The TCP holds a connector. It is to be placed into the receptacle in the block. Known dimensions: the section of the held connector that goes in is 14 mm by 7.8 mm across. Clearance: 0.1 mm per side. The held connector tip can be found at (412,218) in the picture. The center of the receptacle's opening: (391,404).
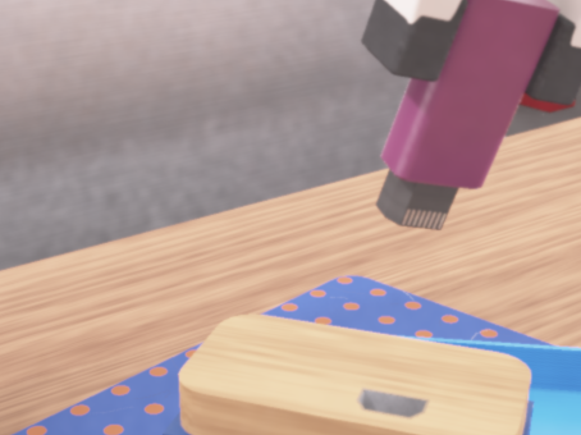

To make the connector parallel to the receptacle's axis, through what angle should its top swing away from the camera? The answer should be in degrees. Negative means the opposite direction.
+2.7

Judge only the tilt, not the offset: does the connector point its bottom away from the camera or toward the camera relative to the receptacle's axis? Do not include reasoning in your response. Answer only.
away

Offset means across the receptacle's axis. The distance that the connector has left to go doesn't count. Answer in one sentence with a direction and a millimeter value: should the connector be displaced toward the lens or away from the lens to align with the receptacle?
It should be displaced 2 mm toward the lens.

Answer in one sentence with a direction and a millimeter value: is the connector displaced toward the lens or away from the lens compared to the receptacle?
It is displaced 2 mm away from the lens.

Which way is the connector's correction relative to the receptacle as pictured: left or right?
Left

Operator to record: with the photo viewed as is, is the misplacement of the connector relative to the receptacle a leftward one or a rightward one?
Rightward

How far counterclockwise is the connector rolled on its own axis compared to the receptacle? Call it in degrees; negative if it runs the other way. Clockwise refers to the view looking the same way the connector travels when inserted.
+38.3

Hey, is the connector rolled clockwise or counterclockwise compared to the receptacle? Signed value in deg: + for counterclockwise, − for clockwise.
+38.3

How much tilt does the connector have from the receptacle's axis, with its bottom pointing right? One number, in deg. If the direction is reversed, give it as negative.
-16.9

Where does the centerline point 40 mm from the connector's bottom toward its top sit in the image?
(489,31)

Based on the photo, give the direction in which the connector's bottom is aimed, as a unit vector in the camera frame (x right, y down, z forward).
[-0.27, 0.82, 0.50]

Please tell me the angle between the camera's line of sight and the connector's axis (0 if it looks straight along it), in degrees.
67.1 deg

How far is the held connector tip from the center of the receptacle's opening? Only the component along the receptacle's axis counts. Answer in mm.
43 mm

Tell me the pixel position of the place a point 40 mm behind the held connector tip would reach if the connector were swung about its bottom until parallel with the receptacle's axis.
(425,18)

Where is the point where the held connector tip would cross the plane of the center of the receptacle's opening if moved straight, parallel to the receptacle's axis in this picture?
(399,401)
